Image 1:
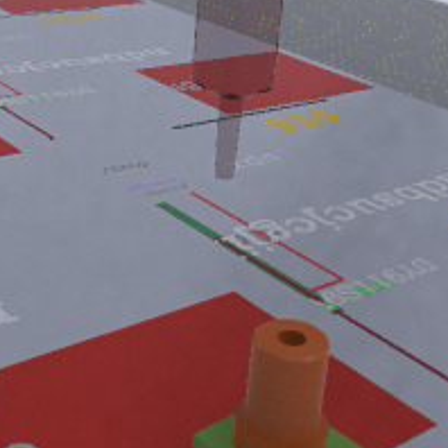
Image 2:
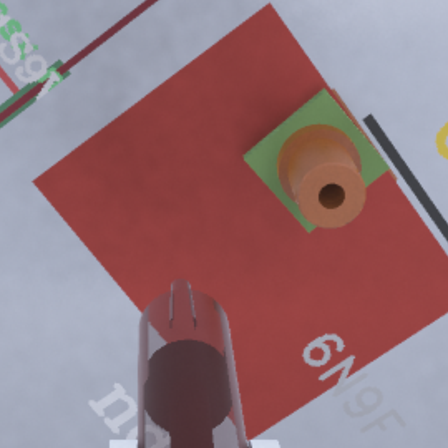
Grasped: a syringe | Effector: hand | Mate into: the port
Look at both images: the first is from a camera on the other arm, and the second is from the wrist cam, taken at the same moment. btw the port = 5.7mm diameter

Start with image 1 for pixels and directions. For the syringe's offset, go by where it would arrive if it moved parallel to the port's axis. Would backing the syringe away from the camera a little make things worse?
Yes
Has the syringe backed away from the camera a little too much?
Yes
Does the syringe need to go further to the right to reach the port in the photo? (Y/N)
Y
